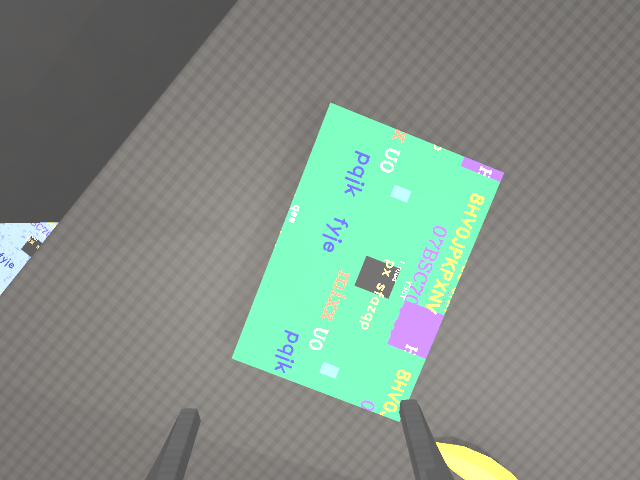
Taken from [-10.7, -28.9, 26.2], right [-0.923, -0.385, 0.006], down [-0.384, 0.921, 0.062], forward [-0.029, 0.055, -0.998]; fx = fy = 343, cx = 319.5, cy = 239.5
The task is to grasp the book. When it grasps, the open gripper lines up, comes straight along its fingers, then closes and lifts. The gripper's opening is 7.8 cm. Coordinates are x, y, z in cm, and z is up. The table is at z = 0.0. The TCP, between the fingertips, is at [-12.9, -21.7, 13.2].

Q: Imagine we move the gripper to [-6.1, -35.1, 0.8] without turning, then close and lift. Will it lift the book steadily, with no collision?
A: No

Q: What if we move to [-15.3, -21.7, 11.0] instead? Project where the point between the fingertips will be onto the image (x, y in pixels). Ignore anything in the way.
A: [351, 402]

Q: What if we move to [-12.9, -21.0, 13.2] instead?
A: [291, 428]

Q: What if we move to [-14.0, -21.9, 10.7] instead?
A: [326, 386]

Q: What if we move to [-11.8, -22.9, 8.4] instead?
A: [293, 331]

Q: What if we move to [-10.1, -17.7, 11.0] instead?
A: [212, 441]

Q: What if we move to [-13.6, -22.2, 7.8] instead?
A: [319, 352]

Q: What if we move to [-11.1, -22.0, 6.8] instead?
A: [278, 332]
